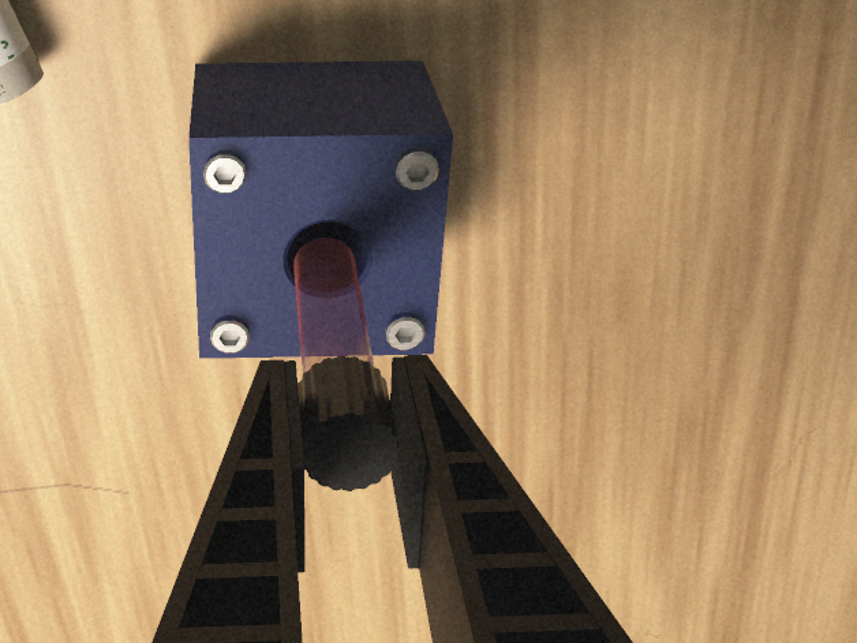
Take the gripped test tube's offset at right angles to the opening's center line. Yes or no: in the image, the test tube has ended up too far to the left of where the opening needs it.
Yes
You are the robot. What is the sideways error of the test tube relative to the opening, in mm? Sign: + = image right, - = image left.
-0.7 mm
